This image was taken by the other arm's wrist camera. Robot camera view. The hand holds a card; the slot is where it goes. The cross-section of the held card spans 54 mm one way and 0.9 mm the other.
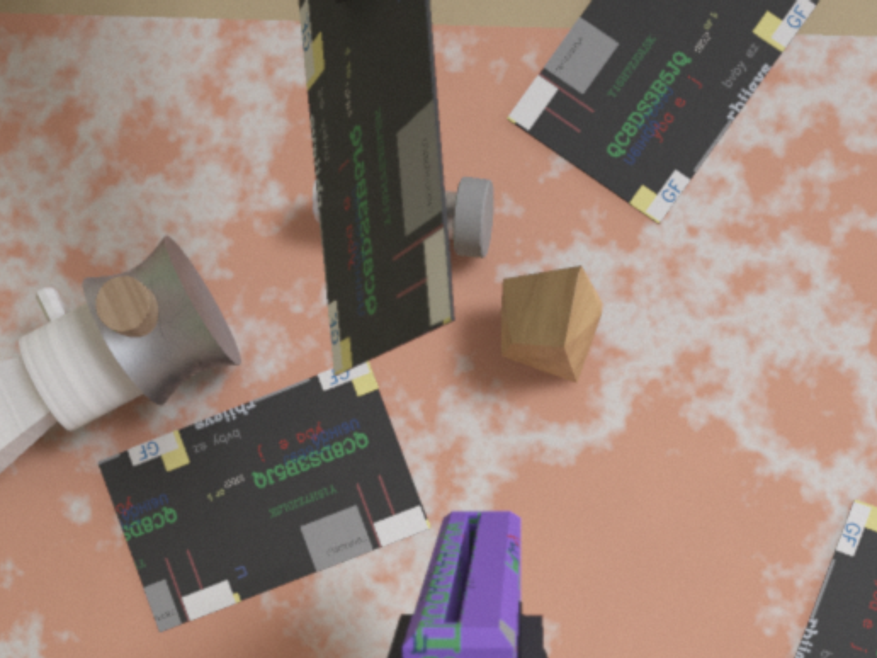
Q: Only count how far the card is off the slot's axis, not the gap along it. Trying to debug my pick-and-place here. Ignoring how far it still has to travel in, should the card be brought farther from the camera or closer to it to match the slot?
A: Closer
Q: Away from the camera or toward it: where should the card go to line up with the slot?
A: Toward it
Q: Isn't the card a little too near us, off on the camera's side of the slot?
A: No
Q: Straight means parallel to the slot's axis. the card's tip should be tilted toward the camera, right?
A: no
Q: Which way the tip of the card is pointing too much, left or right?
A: It points too much to the right.
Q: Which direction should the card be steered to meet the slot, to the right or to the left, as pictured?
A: It should be steered to the right.
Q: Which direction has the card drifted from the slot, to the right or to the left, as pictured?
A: It has drifted to the left.
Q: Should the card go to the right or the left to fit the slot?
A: It should go to the right.
